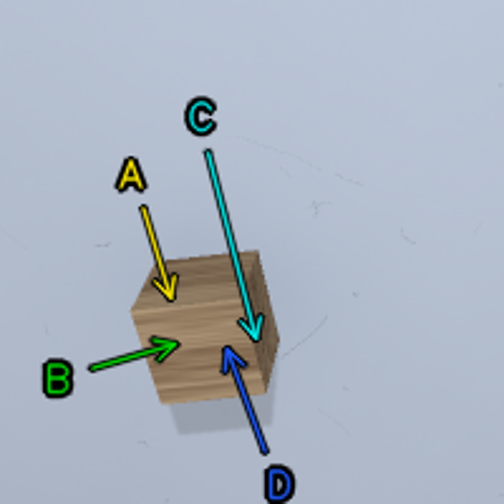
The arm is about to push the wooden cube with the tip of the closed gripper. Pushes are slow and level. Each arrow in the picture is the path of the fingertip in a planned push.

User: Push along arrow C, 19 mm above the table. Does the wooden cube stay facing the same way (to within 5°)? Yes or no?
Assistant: No
